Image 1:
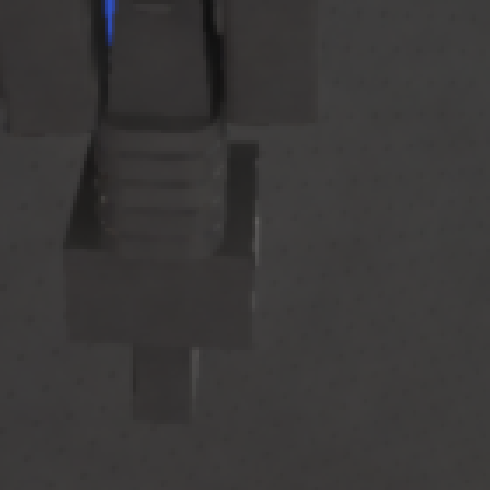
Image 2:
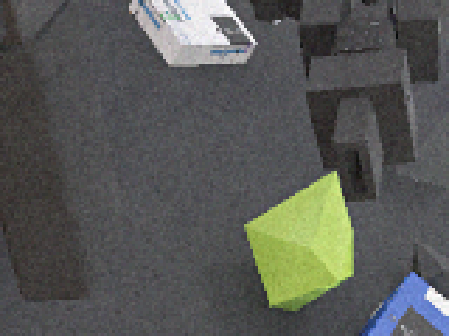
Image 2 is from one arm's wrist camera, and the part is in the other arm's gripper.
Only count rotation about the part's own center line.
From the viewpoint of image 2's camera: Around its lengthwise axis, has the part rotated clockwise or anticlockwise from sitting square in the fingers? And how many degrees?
5° anticlockwise

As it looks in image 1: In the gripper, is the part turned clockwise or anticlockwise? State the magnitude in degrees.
5° clockwise

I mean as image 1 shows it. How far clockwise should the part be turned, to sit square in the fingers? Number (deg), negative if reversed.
-5

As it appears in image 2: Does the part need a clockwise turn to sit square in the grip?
Yes
